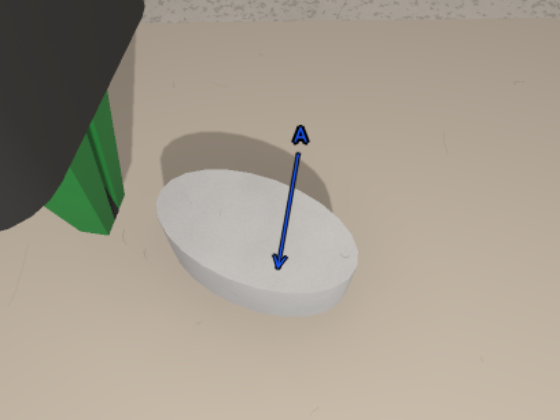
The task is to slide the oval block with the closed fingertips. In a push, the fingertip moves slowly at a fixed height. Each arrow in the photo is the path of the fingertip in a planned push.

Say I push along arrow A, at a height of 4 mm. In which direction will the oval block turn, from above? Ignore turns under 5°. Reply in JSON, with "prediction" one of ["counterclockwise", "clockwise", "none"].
{"prediction": "clockwise"}
